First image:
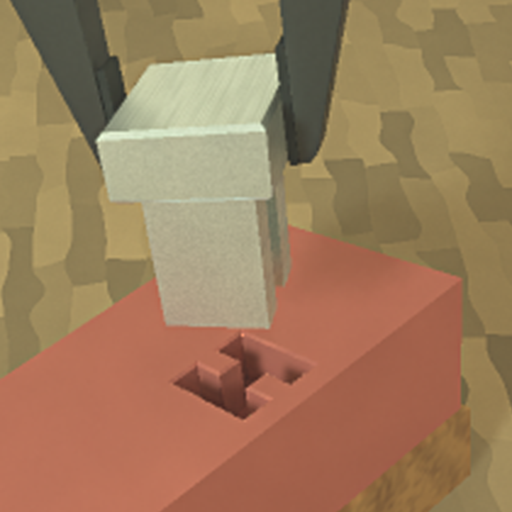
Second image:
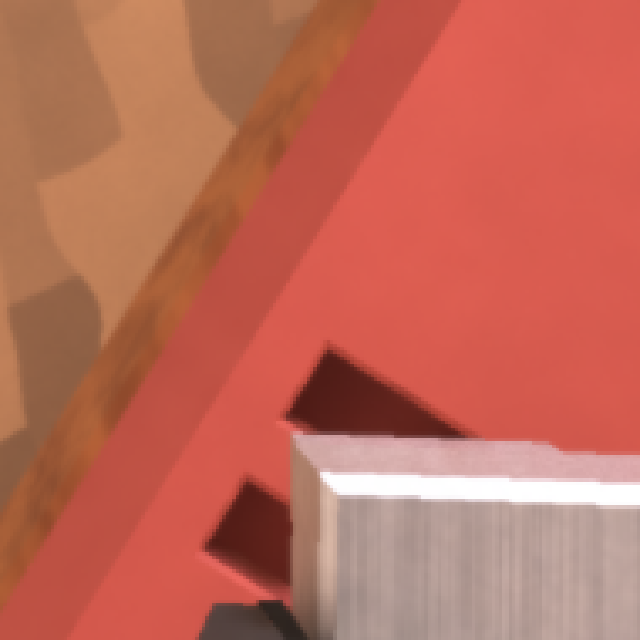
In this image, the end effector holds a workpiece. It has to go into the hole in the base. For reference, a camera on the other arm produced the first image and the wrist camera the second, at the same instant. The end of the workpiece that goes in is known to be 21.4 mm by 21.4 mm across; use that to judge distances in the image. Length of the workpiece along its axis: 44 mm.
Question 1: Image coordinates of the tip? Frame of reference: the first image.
(229,296)
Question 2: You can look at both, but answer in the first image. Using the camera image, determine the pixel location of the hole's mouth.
(242,372)
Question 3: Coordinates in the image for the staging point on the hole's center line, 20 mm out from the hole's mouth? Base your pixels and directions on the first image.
(229,297)
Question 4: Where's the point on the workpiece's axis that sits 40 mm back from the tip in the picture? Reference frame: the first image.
(203,113)
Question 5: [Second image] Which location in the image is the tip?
(417,567)
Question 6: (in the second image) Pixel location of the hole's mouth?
(368,515)
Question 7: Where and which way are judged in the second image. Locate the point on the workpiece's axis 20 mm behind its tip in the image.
(470,627)
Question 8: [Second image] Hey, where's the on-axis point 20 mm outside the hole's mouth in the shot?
(416,567)
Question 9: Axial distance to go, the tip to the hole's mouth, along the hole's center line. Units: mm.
20.3 mm
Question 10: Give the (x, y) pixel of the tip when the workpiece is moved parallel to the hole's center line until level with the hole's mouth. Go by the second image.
(368,514)
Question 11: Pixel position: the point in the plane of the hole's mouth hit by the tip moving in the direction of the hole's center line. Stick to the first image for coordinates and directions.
(241,372)
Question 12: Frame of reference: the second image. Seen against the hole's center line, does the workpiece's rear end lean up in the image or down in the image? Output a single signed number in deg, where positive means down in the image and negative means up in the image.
-0.9
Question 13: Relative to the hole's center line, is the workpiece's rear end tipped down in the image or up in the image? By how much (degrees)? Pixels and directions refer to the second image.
up, 0.9°
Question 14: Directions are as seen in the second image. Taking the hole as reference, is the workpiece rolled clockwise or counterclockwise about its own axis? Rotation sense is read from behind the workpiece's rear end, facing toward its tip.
counterclockwise
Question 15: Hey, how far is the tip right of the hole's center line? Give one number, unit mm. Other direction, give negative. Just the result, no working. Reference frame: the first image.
-0.1
